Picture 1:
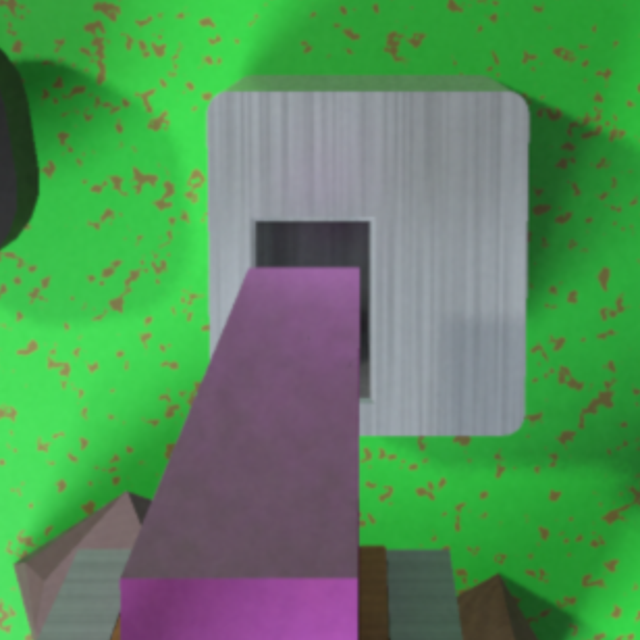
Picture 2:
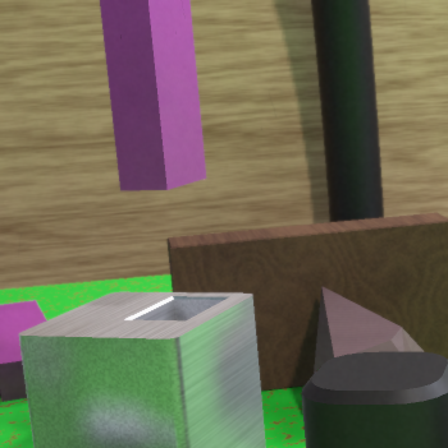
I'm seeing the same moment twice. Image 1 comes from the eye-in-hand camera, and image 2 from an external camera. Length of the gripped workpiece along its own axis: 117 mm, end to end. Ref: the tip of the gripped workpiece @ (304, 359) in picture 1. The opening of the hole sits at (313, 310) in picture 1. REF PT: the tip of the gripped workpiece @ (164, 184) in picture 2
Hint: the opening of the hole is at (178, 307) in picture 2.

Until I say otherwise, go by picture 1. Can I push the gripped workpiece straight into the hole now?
Yes. It's lined up and straight, so push it straight in.
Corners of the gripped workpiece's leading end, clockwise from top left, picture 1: (248, 267), (359, 267), (359, 450), (250, 450)
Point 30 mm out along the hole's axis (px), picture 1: (306, 351)
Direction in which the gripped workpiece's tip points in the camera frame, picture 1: [0.00, -0.13, 0.99]
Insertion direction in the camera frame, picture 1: [0.00, -0.12, 0.99]
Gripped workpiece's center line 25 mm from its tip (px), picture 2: (156, 102)
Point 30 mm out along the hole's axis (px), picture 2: (169, 214)
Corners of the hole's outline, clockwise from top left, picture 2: (127, 319), (173, 296), (226, 297), (184, 320)
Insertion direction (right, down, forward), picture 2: [0.05, 0.97, 0.23]
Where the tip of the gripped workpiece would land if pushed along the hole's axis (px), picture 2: (177, 308)
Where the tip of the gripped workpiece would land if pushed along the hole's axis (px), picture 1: (313, 305)

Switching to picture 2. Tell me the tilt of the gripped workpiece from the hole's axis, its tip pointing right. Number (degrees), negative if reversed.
0
